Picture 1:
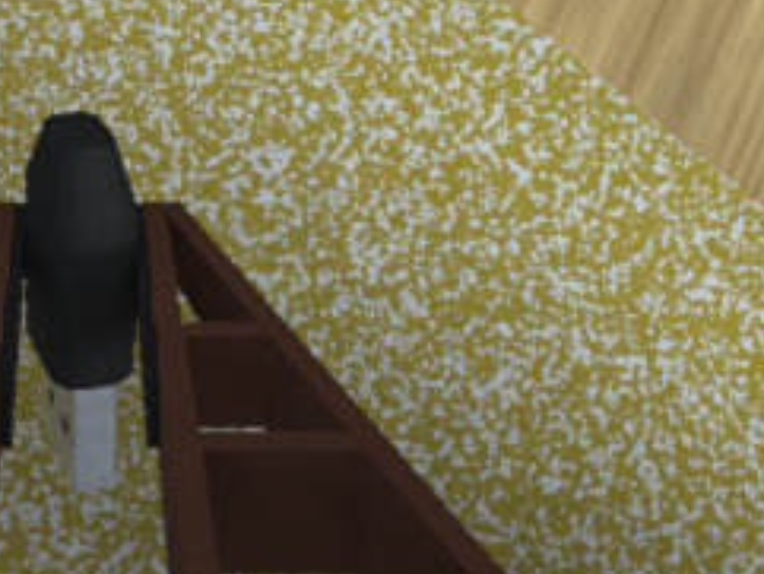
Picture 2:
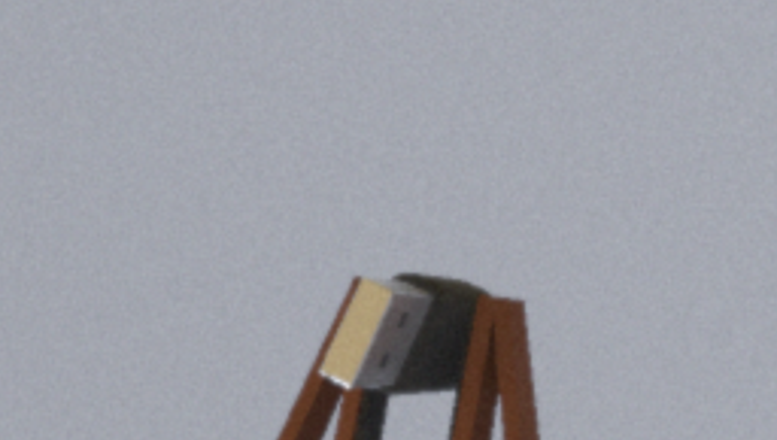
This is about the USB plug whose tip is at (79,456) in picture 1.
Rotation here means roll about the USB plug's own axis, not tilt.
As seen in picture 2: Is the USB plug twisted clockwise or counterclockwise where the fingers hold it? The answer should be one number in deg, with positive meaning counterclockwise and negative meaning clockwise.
-16
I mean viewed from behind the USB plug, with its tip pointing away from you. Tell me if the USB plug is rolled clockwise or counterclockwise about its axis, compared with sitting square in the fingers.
Counterclockwise
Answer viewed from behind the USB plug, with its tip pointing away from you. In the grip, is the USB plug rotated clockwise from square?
No
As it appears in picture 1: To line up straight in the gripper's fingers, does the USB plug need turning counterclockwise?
No
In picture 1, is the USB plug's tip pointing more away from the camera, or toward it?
Away
